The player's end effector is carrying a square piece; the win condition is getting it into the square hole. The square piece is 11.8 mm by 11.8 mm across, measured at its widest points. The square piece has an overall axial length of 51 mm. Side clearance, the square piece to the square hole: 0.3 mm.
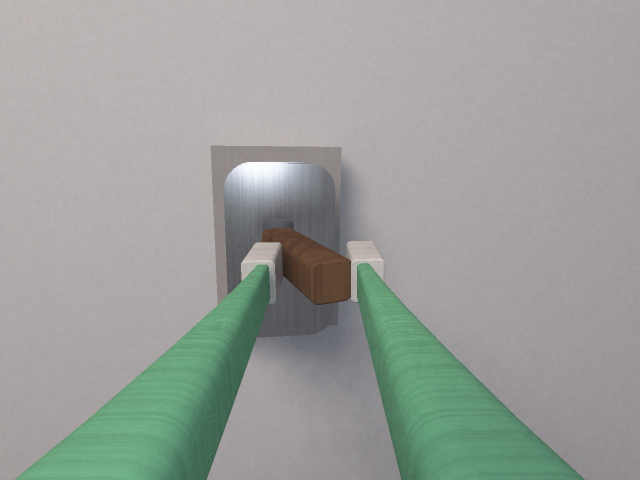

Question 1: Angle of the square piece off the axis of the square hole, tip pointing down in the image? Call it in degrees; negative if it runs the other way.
0

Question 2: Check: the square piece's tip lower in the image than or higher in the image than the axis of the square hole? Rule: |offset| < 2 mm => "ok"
ok

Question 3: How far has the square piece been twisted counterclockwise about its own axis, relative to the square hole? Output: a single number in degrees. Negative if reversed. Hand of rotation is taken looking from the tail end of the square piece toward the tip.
1

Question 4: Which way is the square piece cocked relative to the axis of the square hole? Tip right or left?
Left

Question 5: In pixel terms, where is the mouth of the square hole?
(278, 234)

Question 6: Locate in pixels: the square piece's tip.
(277, 243)

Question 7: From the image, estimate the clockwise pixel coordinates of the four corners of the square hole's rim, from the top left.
(263, 220), (293, 220), (293, 248), (264, 249)

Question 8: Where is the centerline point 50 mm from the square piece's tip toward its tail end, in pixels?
(331, 281)

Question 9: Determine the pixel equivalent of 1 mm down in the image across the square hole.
2.3

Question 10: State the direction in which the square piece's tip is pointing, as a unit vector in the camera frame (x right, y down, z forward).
[-0.38, -0.19, 0.91]

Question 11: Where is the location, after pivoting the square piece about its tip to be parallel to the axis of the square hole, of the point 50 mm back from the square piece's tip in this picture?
(285, 286)

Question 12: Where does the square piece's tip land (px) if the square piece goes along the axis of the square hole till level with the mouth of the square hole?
(275, 232)

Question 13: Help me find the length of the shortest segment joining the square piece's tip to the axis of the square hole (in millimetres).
1.9 mm
